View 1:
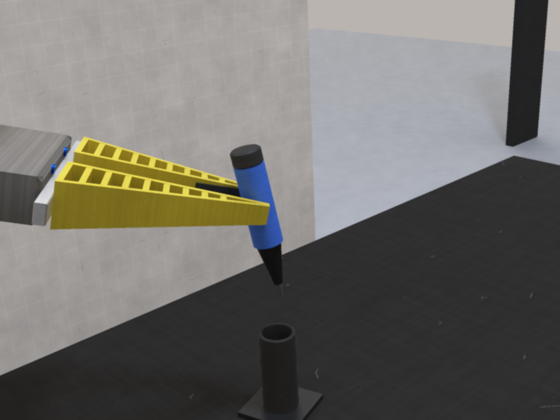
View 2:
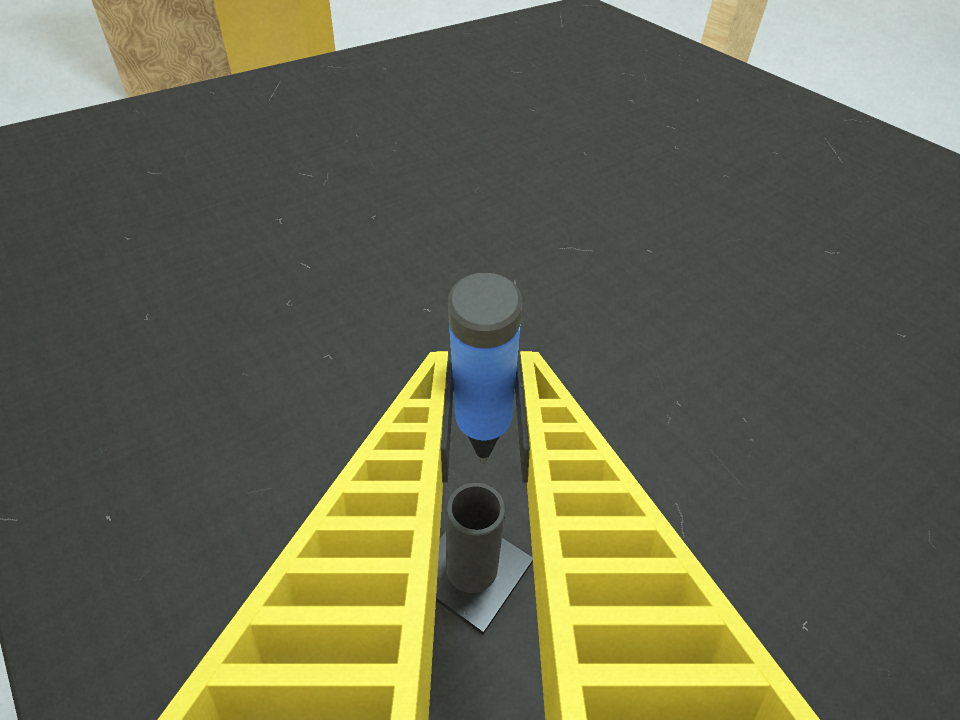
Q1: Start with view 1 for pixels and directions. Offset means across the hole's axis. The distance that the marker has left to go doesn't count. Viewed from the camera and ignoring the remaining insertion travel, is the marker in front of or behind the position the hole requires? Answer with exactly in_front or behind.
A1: in_front

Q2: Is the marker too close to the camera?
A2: Yes.

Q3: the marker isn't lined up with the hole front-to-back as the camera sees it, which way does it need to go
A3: back, away from the camera

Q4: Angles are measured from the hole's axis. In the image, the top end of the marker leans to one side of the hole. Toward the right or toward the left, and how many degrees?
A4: Toward the left, 10°

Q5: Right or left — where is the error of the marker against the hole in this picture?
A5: Right

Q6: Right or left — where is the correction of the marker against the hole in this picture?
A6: Left

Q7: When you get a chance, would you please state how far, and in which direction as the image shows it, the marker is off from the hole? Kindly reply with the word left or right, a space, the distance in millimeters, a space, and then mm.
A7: right 3.8 mm

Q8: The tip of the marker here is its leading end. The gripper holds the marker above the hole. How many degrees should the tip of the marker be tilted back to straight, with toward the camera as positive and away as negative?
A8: -2°

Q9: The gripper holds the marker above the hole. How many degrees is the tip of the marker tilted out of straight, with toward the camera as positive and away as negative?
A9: +2°
